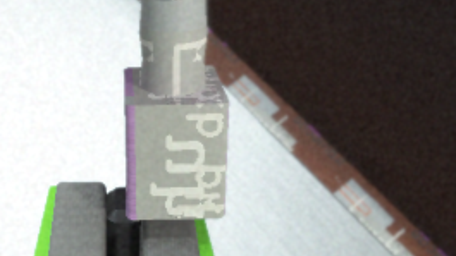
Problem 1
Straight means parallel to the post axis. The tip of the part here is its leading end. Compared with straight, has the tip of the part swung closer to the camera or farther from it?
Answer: closer
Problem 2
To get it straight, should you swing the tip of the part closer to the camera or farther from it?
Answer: farther
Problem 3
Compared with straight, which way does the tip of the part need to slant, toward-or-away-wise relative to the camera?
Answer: Away from the camera
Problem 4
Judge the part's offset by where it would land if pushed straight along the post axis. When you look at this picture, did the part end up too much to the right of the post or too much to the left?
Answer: right
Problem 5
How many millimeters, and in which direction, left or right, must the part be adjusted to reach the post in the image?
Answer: 9.7 mm, left
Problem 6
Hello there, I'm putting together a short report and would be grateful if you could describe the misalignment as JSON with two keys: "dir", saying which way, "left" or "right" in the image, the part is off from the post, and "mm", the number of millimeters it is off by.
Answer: {"dir": "right", "mm": 9.7}
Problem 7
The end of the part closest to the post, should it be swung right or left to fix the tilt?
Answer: It should be swung left.
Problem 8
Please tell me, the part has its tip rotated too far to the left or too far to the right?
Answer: Too far to the right.
